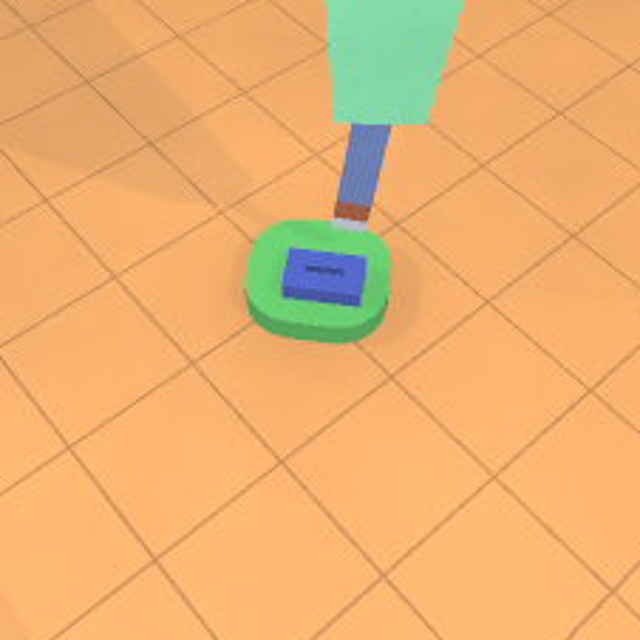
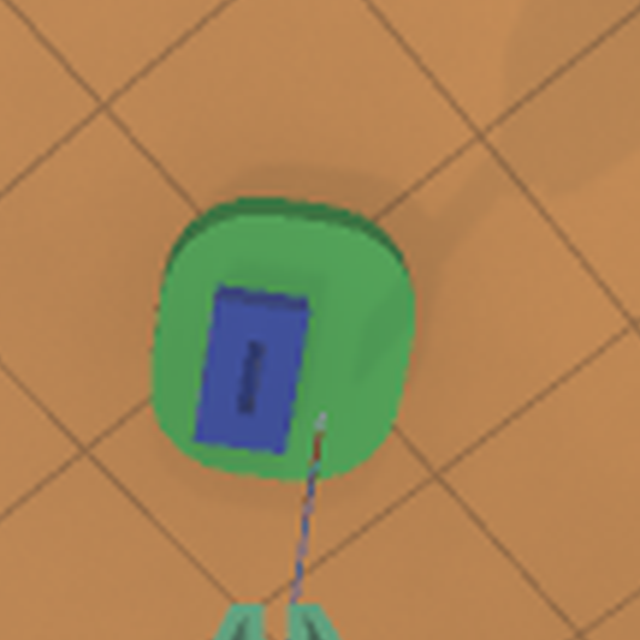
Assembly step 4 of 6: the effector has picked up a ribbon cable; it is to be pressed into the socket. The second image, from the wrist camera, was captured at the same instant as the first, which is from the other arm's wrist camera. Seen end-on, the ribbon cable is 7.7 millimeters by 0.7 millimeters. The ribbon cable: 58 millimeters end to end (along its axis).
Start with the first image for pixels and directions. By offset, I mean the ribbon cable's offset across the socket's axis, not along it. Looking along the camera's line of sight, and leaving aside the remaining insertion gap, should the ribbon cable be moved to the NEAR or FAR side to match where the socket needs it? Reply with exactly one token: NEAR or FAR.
NEAR

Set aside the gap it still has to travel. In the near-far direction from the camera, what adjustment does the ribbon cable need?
Move it nearer the camera.

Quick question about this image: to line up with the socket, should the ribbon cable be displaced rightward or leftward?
It should be displaced leftward.

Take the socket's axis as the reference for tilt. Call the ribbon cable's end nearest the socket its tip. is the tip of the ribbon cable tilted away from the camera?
yes

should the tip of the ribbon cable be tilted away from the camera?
no

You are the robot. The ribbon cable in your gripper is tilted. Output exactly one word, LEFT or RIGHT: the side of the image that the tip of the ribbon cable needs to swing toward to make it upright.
RIGHT

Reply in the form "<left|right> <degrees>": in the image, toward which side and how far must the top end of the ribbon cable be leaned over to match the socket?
left 5

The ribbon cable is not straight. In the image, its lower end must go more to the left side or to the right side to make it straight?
right
